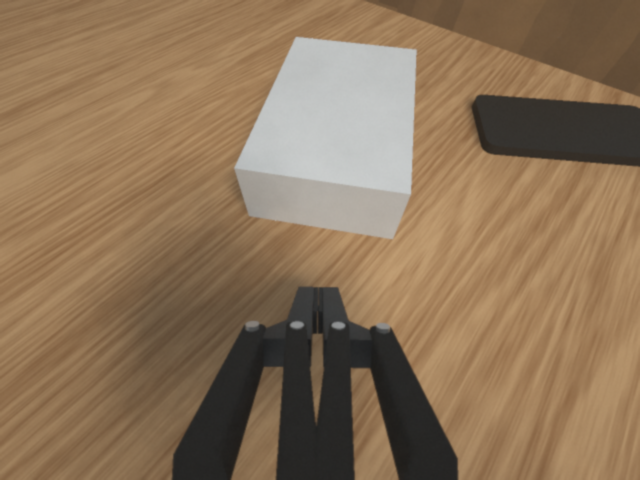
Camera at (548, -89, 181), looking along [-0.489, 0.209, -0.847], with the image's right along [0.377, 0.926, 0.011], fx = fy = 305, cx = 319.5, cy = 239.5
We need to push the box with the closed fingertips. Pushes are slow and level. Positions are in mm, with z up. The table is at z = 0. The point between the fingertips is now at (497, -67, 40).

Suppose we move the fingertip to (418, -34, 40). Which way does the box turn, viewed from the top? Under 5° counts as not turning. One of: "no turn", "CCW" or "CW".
no turn
